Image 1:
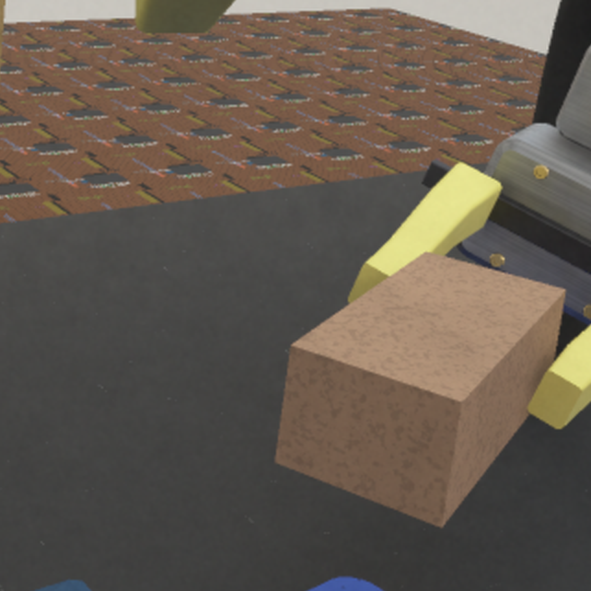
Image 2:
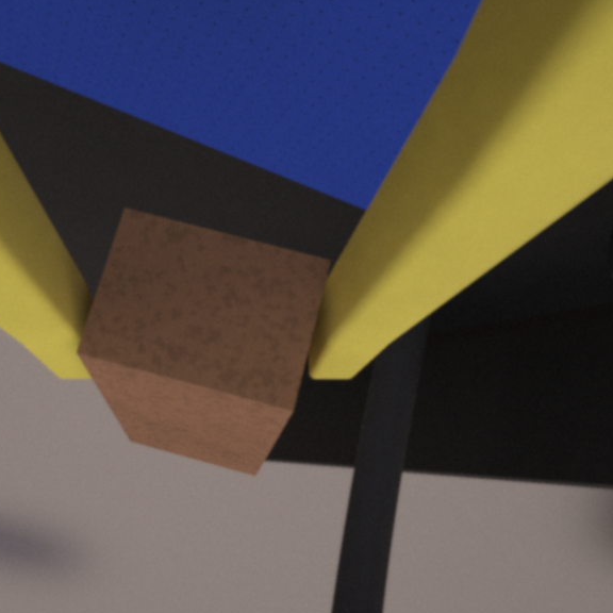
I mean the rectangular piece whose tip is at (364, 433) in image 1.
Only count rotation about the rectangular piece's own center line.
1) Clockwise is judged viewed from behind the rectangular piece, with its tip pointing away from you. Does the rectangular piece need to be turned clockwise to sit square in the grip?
no
